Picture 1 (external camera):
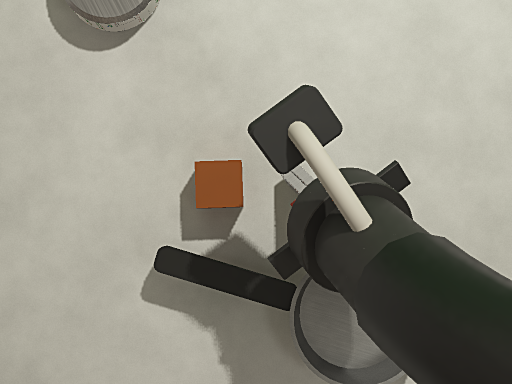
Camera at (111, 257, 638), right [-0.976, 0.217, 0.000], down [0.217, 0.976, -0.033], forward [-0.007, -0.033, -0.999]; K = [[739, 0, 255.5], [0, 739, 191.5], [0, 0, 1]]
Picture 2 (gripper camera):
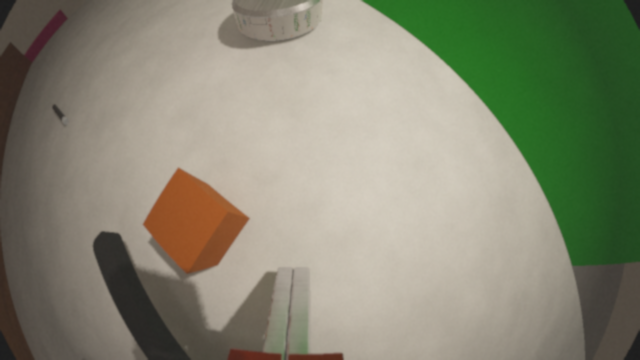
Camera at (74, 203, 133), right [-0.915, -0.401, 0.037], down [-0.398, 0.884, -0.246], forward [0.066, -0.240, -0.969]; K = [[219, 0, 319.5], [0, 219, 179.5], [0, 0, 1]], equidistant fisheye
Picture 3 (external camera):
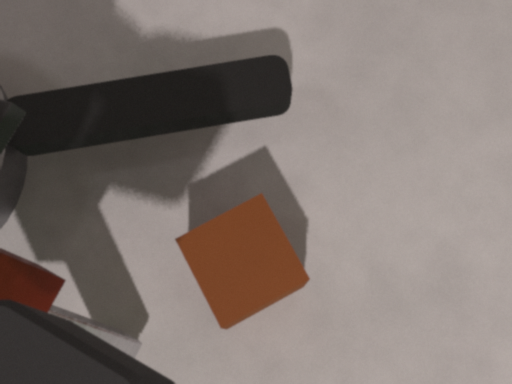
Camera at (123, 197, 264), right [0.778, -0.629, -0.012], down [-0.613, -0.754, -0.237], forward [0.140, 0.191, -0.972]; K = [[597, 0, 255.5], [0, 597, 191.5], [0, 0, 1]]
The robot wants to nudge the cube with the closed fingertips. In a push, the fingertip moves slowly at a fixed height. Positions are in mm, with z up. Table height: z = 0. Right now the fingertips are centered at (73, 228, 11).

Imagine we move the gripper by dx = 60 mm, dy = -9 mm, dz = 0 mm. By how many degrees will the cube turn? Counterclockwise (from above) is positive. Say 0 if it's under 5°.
29
